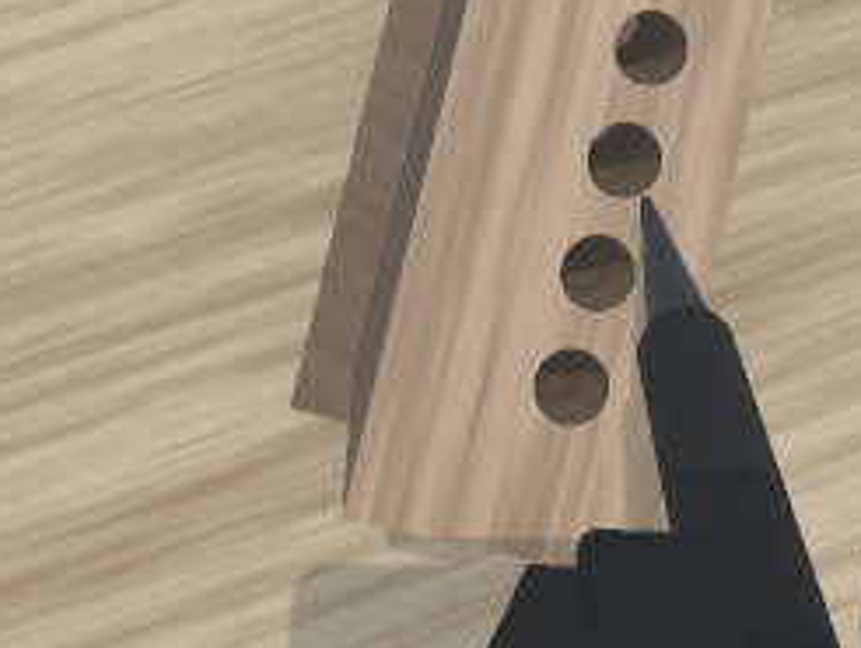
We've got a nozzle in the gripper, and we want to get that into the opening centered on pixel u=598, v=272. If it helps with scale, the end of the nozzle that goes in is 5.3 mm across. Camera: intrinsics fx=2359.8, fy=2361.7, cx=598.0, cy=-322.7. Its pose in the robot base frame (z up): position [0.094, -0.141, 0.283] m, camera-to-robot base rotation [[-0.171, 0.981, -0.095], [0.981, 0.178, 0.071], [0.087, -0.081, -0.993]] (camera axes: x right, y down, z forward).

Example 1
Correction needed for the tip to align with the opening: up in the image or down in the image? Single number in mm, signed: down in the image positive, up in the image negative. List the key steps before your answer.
Tip at [646, 201], opening at [598, 272]
Gap along the axis ≈ 6.6 mm
Pushed straight in, it lands at [638, 191]
Its miss has a component of 80.9 px up in the image
Scale that way ≈ 11.33 px/mm
Offset = 80.9 / 11.33 = 7.1 mm
Final answer: 7.1

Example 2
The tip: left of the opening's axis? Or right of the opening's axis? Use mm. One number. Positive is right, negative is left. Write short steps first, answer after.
Tip at [646, 201], opening at [598, 272]
Gap along the axis ≈ 6.6 mm
Pushed straight in, it lands at [638, 191]
Its miss has a component of 40.4 px right
Scale that way ≈ 11.1 px/mm
Offset = 40.4 / 11.1 = 3.6 mm
Final answer: 3.6

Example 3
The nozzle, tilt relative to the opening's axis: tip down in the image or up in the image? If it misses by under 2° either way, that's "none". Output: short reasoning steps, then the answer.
Tip at [646, 201]
50 mm back along its center line: [692, 375]
If it were straight, that would be at [726, 307]
The difference has a component of 68.1 px down in the image
At about 15.45 px/mm, that's 68.1 / 15.45 = 4.4 mm
Its tail end leans asin(4.4 / 50) = 5° that way, so its tip points up in the image
Final answer: Up

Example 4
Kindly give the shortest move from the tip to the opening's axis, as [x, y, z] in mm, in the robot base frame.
[7.7, -2.4, 0.0]

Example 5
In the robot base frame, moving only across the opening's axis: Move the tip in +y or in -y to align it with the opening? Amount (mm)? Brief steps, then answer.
Move right ≈ -3.6 mm, along [-0.17, 0.99, 0.00]
Move down in the image ≈ 7.1 mm, along [0.99, 0.17, 0.00]
y: -3.6 × 0.99 + 7.1 × 0.17 = -2.4 mm
Final answer: 2.4 mm -y

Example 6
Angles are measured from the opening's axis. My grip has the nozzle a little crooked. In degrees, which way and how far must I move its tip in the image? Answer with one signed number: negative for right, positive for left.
3°

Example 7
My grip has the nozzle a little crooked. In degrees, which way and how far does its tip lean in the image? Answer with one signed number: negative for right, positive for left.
-3°

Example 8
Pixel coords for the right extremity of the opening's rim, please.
[635, 272]

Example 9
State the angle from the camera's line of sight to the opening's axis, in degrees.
11

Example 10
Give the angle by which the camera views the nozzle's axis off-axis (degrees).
13

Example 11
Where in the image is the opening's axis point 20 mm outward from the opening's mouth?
[619, 314]

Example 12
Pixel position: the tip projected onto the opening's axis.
[604, 285]
